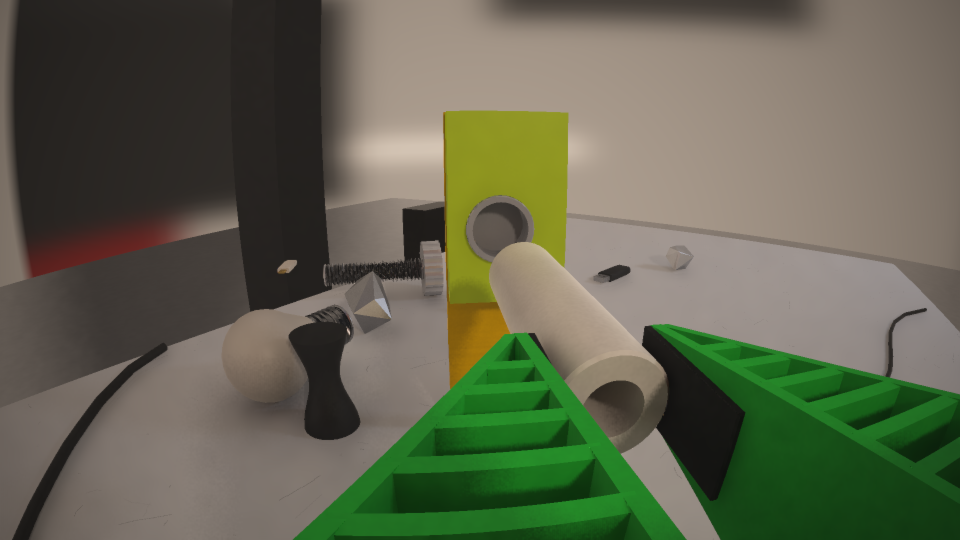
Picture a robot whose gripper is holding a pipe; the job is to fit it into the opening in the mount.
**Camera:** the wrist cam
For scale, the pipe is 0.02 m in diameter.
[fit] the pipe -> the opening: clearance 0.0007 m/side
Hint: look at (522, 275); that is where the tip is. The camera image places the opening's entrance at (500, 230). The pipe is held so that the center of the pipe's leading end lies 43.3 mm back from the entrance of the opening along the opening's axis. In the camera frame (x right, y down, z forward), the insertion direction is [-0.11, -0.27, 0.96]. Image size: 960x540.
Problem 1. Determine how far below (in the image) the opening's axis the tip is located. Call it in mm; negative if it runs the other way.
5

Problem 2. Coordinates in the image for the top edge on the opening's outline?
(501, 202)

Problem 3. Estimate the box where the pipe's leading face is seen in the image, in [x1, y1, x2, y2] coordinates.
[489, 242, 555, 306]

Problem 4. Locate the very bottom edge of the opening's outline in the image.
(500, 257)

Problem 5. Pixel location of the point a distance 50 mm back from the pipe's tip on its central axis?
(571, 347)

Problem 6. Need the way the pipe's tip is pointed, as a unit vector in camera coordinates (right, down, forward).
[-0.11, -0.27, 0.96]

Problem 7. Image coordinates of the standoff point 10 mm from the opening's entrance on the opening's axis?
(504, 235)

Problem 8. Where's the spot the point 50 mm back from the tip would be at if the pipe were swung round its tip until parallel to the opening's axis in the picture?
(571, 347)

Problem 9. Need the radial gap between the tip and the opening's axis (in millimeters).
5 mm
